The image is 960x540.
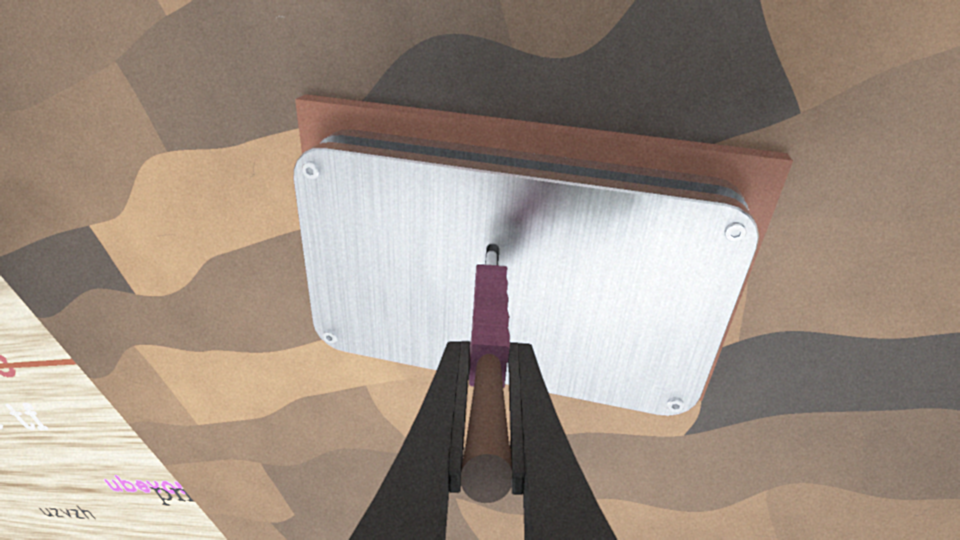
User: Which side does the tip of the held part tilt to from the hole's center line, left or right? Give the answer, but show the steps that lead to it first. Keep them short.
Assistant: Tip at (490,262)
50 mm back along its center line: (487,413)
If it were straight, that would be at (426,418)
The difference has a component of 54.2 px right
At about 6.36 px/mm, that's 54.2 / 6.36 = 8.5 mm
Its back end leans asin(8.5 / 50) = 10° that way, so its tip points left
Answer: left
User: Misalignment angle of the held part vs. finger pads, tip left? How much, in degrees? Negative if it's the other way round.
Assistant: 0
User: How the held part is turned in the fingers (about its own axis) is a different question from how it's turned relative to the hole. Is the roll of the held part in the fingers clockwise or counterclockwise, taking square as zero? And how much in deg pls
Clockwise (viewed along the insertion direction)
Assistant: 3 degrees clockwise
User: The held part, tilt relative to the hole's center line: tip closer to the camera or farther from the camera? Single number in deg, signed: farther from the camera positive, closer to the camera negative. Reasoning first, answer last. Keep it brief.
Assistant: Tip at (490,262)
50 mm back along its center line: (487,413)
If it were straight, that would be at (426,418)
The difference has a component of 23.2 px closer to the camera
At about 4.37 px/mm, that's 23.2 / 4.37 = 5.3 mm
Its back end leans asin(5.3 / 50) = 6° that way, so its tip points farther from the camera
Answer: 6
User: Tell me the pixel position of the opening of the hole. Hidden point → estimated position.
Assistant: (492,258)
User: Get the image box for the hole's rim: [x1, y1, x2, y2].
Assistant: [484, 243, 499, 274]
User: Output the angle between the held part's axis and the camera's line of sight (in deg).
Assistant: 28
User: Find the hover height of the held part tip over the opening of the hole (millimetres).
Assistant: 1.8
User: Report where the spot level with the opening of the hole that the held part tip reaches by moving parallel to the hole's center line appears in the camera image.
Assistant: (492,258)
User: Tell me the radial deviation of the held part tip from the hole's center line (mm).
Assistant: 0.0
